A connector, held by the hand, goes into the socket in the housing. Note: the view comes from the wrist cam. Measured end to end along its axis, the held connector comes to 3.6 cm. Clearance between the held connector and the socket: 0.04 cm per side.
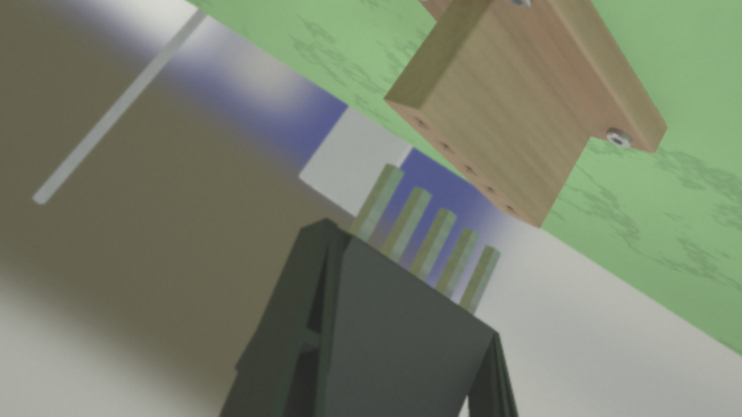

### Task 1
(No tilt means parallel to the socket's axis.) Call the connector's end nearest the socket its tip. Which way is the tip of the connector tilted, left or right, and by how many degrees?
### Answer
Left, 5 degrees
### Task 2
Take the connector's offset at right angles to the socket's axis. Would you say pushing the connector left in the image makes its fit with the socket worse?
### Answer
No
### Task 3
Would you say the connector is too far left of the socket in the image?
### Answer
No
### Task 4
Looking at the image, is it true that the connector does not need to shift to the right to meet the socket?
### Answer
Yes
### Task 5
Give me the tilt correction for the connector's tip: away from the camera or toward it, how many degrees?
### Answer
Toward the camera, 4°
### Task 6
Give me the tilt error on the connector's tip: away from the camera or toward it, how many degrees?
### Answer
Away from the camera, 4°
